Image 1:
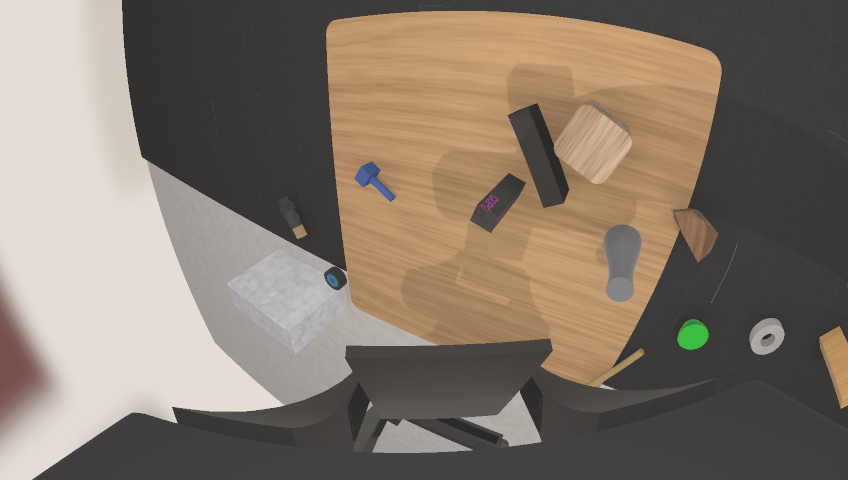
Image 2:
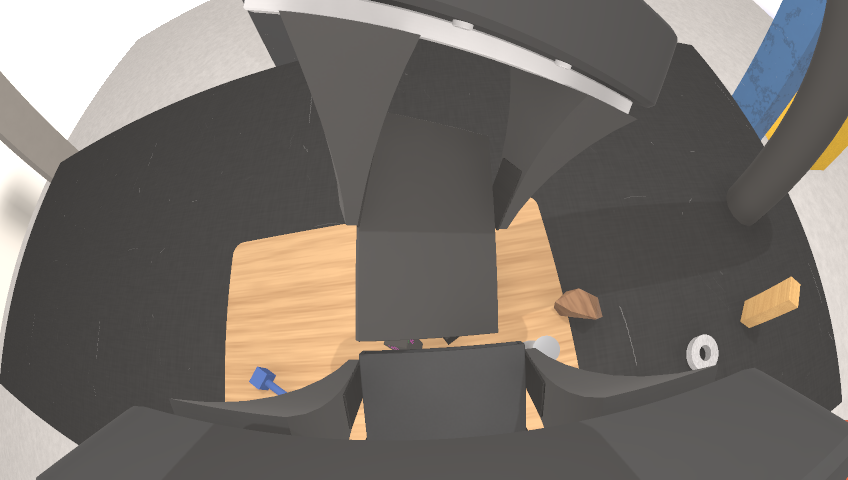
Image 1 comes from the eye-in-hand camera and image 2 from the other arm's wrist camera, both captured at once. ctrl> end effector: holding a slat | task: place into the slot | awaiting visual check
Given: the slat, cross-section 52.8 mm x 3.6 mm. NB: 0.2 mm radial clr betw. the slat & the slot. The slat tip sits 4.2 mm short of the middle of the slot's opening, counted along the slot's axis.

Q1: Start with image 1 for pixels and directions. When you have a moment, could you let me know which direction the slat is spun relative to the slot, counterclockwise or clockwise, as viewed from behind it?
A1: Counterclockwise
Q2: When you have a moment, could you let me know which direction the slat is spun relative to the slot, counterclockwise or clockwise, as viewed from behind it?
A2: Counterclockwise
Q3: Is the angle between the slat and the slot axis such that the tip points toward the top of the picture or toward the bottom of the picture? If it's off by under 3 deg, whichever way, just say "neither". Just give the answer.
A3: neither
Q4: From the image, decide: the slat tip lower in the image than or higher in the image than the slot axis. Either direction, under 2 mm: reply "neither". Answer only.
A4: neither
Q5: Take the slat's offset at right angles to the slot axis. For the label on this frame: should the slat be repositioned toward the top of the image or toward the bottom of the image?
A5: Bottom
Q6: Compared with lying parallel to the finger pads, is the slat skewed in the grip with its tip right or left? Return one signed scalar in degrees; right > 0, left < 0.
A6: -4
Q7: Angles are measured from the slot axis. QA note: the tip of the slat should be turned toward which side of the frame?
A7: Right
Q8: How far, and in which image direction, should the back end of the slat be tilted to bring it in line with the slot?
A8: 4° to the left
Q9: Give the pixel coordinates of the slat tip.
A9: (439,414)
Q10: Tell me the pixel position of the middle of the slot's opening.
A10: (445,419)
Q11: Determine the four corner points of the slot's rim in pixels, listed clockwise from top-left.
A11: (396,392), (499,436), (496,444), (392,399)
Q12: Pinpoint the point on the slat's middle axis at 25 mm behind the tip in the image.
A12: (442,402)
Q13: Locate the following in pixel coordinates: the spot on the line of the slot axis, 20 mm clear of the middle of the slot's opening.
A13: (444,411)
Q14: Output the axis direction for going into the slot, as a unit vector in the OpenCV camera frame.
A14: [0.07, 0.64, 0.77]
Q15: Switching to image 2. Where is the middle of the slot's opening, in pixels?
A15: (441,349)
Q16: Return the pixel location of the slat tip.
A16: (433,337)
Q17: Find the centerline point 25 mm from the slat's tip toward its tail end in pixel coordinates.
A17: (432,265)
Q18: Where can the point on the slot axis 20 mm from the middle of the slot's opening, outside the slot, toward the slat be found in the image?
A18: (438,291)
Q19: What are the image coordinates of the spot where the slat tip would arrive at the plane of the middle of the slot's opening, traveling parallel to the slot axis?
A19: (433,349)
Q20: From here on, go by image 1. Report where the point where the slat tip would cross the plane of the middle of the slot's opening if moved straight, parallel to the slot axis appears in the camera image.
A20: (439,416)
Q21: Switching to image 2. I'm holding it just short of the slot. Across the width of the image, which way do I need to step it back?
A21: To the right.
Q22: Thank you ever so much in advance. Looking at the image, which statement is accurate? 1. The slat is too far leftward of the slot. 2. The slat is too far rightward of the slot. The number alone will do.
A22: 1
